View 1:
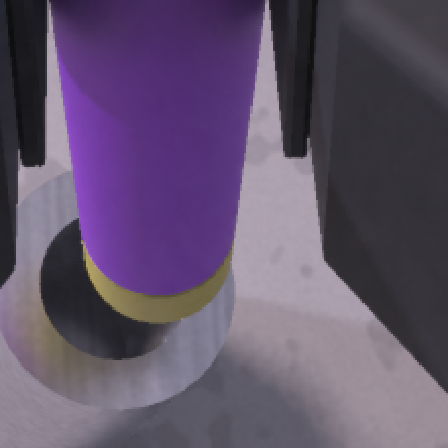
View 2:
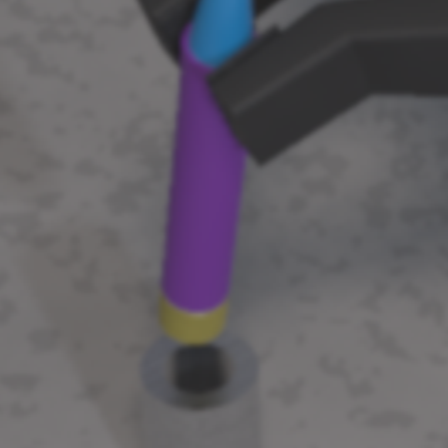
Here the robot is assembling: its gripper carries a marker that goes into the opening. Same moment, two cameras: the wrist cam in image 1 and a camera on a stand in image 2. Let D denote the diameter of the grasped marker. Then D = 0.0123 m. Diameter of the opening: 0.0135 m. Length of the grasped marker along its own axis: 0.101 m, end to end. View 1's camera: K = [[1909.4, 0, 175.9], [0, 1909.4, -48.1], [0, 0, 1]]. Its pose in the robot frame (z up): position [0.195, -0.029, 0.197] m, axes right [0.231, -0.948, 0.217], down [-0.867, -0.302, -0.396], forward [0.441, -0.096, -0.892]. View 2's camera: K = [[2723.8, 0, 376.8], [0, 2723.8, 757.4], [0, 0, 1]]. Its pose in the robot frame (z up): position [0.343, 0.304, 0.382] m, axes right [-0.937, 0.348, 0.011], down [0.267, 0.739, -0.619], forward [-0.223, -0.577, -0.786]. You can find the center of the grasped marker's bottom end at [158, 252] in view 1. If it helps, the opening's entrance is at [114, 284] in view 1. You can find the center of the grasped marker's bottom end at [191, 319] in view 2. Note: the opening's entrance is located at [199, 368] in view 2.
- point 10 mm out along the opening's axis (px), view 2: [197, 327]
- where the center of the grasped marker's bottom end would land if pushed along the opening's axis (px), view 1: [133, 283]
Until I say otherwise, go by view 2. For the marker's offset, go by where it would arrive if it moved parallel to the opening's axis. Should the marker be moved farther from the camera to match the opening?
No
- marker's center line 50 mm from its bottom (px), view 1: [157, 31]
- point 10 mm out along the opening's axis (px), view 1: [136, 255]
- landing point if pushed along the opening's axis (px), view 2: [193, 363]
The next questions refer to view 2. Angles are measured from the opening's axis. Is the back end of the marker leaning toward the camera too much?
Yes
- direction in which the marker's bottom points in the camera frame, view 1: [-0.01, 0.41, 0.91]
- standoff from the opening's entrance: 10.7 mm
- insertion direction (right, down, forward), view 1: [-0.22, 0.40, 0.89]
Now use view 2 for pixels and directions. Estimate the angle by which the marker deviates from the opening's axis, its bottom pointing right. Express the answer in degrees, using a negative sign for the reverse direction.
-6
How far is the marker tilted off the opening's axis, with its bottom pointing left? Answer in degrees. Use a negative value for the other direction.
6
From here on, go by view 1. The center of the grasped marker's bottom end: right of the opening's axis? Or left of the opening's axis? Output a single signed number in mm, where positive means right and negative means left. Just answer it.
1.7
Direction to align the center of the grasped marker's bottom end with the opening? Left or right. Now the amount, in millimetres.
left, 1.7 mm
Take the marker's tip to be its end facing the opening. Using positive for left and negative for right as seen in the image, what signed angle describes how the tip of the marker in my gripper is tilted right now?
-12°
